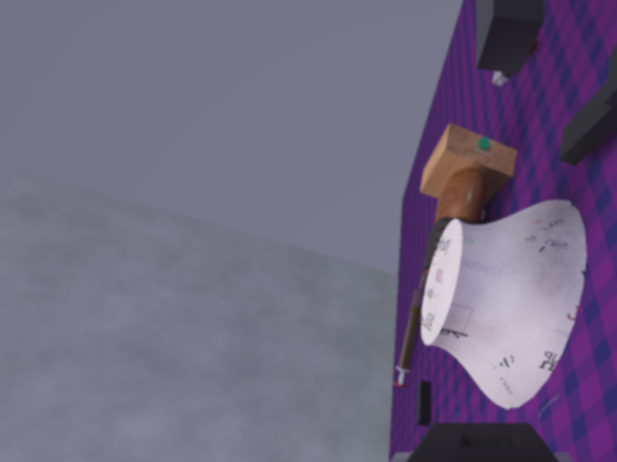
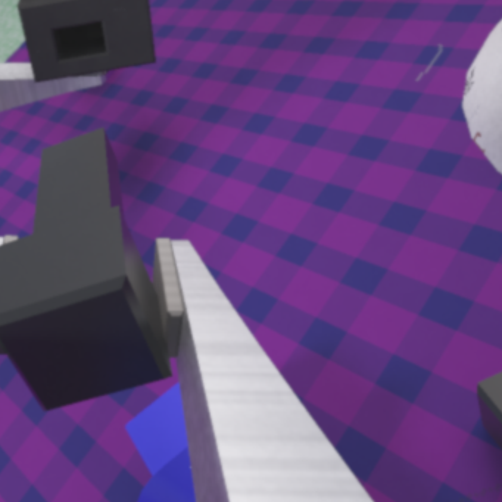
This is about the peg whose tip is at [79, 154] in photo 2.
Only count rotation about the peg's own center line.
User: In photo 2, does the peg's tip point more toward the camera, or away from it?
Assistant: away

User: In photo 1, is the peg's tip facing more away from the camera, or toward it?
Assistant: toward

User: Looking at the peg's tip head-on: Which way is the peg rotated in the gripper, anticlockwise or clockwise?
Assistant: clockwise
